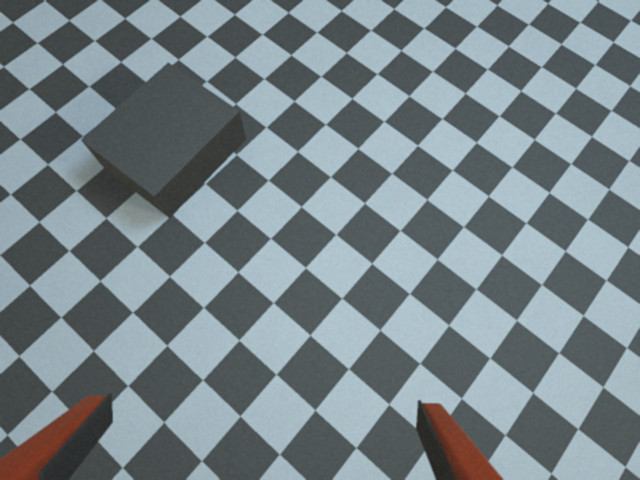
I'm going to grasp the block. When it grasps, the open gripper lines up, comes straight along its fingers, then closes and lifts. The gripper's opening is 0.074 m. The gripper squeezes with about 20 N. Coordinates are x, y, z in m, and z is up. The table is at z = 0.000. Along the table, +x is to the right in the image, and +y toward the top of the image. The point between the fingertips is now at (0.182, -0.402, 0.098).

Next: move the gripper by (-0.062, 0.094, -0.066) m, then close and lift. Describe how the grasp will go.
The fingers miss it, and close on air.

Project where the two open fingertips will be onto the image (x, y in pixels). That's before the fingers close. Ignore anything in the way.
(64, 183) and (230, 188)

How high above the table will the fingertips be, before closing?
0.032 m

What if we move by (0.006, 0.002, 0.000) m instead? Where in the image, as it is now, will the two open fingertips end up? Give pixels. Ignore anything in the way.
(139, 398) and (440, 404)

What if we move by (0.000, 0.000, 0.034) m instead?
(37, 405) and (458, 413)

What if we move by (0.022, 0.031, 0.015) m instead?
(203, 267) and (512, 276)

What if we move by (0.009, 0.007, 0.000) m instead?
(153, 377) and (449, 383)

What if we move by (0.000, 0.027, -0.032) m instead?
(164, 322) and (388, 327)

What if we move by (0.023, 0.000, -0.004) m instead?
(210, 408) and (502, 414)

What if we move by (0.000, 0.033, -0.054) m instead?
(182, 317) and (378, 322)

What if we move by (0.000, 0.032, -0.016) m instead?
(150, 296) and (397, 302)
